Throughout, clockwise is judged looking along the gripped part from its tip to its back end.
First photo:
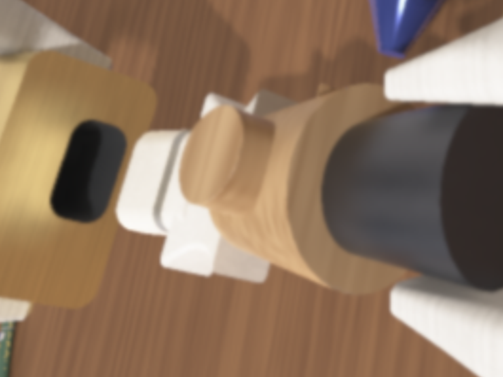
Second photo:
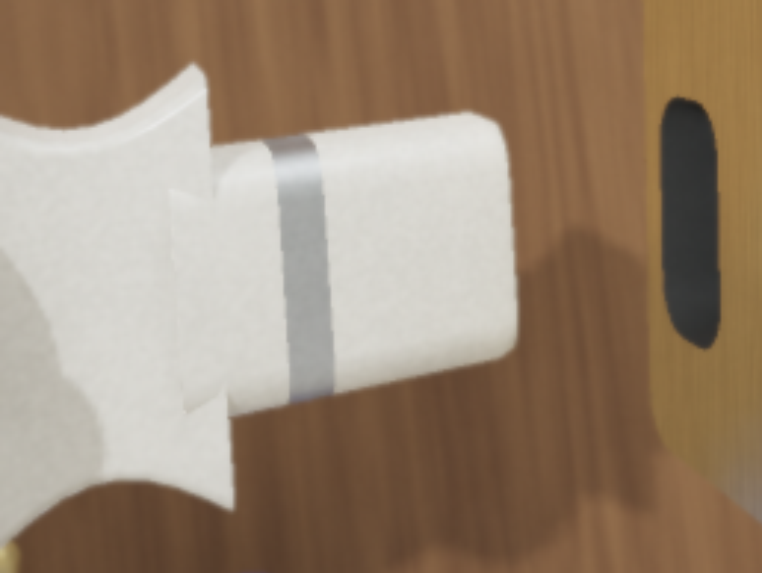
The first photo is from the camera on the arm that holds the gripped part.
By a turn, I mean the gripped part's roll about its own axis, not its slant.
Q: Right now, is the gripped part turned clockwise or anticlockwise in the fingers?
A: Anticlockwise
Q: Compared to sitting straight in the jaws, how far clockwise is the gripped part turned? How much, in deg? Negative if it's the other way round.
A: -22
